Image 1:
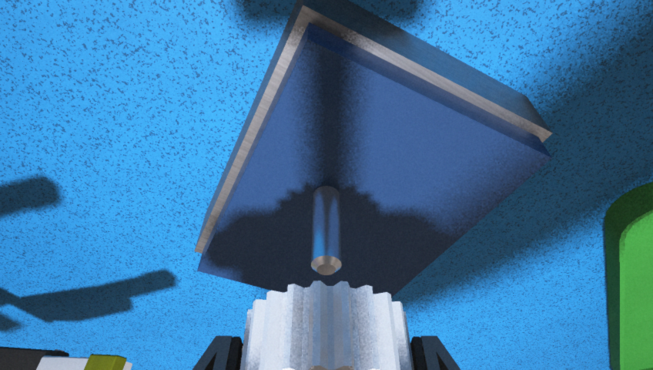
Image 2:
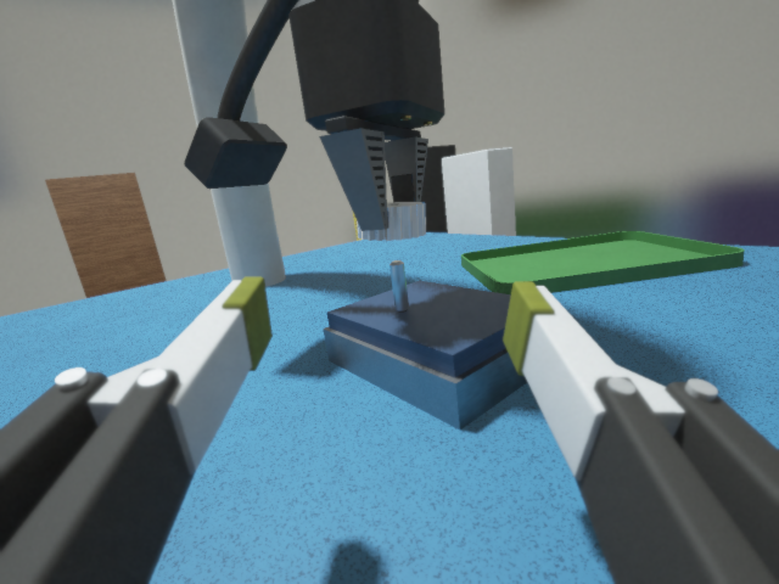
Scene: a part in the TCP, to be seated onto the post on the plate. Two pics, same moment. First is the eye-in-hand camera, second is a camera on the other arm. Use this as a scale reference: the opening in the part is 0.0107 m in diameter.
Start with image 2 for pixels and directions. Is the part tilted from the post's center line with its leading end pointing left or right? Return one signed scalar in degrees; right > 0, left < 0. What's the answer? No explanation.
-4.1

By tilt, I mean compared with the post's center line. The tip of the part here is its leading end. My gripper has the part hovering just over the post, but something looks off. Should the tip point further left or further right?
Further right.

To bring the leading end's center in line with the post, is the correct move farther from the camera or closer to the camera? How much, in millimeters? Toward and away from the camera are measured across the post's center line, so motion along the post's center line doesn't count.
closer, 0.4 mm

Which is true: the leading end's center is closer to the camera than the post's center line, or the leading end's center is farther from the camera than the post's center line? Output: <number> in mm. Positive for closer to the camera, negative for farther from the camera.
-0.4

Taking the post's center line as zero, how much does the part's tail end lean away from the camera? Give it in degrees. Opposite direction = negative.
-1.4

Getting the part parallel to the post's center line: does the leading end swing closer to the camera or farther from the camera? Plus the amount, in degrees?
closer, 1.4°
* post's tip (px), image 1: [326, 269]
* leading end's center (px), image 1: [326, 319]
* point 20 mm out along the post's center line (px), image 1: [326, 336]
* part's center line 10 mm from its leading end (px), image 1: [326, 359]
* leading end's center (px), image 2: [392, 235]
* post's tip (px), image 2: [396, 261]
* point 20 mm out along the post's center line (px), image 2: [392, 228]
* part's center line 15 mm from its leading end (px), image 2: [390, 209]
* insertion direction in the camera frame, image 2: [0.13, 0.96, 0.27]
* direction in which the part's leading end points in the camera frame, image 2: [0.06, 0.96, 0.29]
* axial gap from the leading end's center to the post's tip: 15.9 mm
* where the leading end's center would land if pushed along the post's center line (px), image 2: [395, 261]
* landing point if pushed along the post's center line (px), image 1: [326, 268]

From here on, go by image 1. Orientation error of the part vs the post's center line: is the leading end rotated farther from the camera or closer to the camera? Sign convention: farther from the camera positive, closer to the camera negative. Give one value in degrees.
-4.3

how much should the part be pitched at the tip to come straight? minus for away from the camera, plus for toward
-4.3°
